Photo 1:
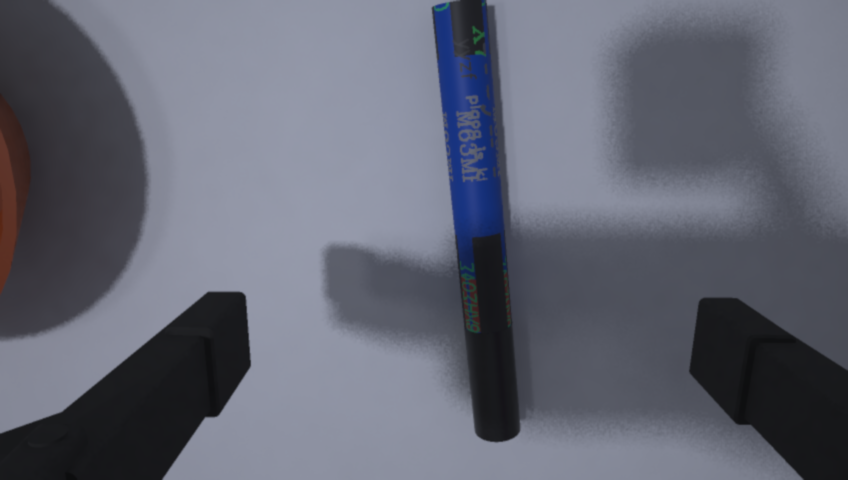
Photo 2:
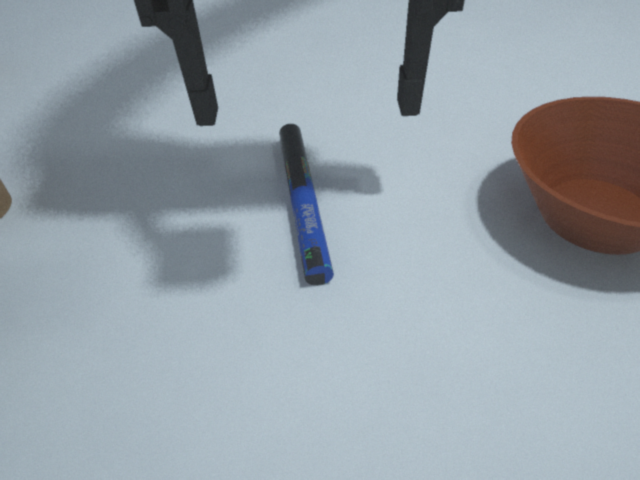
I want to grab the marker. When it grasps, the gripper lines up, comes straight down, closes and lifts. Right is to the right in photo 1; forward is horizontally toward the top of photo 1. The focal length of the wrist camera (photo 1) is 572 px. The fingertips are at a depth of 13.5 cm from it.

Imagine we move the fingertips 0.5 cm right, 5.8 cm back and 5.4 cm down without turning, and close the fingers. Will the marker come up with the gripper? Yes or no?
Yes
